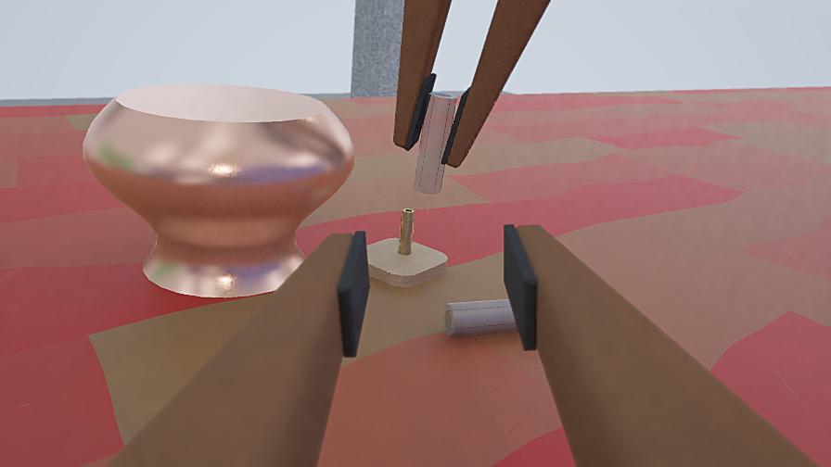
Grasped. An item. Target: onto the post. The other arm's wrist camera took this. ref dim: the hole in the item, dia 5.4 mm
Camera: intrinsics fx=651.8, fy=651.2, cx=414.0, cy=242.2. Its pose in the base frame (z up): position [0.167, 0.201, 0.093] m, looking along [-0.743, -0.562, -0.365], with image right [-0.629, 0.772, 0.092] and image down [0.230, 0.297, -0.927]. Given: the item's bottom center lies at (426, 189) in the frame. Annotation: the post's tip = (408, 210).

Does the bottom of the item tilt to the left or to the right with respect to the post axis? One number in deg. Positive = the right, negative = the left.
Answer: -3

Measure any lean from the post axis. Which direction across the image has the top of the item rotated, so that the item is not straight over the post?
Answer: Right

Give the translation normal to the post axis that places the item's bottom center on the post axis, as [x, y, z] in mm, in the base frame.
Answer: [2.0, -5.5, 0.0]

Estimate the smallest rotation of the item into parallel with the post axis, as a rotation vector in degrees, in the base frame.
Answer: [4, 1, 0]

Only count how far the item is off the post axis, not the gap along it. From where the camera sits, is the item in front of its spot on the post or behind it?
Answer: in front

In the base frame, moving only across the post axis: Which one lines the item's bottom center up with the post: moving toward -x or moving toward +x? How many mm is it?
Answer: 2 mm +x
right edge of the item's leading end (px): (440, 191)
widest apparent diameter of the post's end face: 11 px
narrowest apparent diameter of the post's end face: 4 px
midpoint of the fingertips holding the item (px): (429, 152)
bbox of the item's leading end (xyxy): [413, 184, 440, 194]
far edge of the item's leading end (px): (427, 185)
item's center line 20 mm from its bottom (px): (436, 132)
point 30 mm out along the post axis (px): (416, 125)
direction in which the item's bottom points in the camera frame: [-0.15, 0.91, 0.39]
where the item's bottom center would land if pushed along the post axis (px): (424, 213)
